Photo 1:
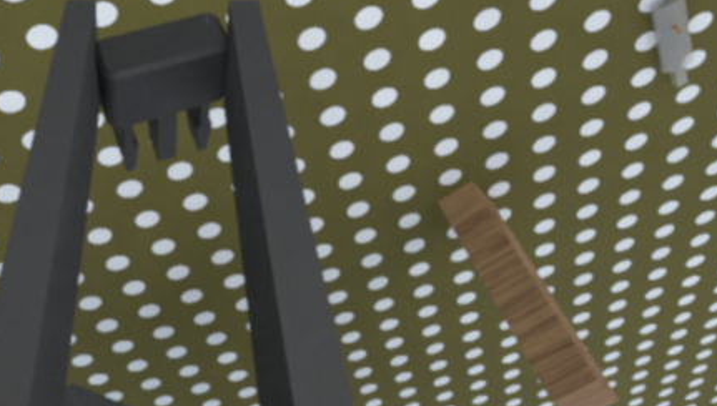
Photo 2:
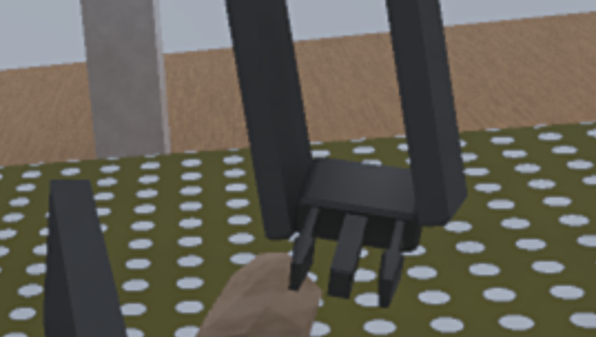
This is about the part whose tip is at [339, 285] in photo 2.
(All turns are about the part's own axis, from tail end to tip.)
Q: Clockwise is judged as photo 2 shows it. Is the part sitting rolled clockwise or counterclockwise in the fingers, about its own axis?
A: clockwise
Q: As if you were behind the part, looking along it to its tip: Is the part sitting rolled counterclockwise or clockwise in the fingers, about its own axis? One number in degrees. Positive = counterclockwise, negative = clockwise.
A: 19
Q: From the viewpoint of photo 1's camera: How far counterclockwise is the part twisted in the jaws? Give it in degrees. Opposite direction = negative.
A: 19
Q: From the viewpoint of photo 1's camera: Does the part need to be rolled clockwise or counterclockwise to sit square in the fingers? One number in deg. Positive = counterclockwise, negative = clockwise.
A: -19
